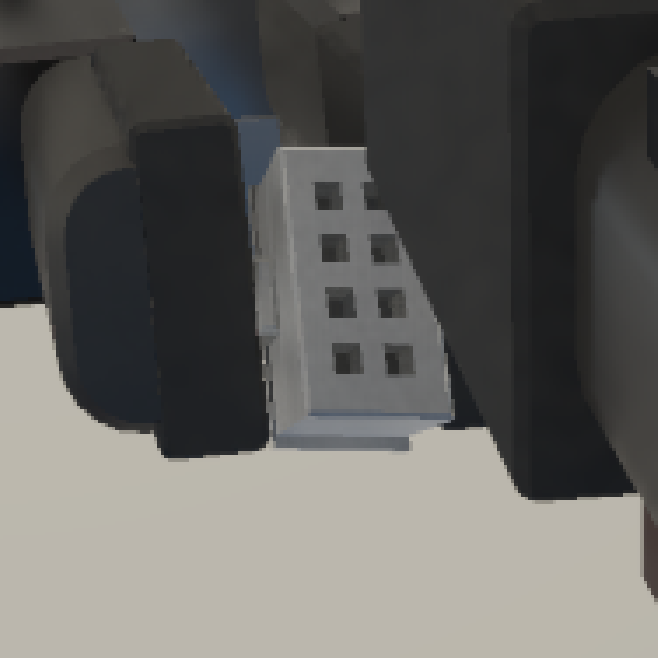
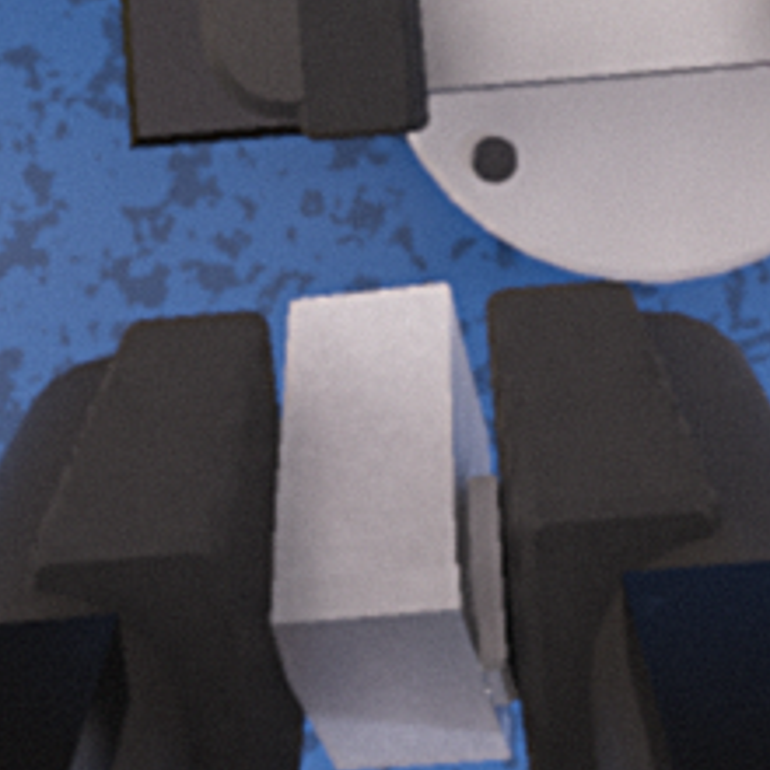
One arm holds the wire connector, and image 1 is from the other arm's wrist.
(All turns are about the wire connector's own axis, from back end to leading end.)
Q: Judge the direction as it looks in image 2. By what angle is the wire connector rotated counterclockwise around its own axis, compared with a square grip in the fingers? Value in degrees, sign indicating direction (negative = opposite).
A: +6
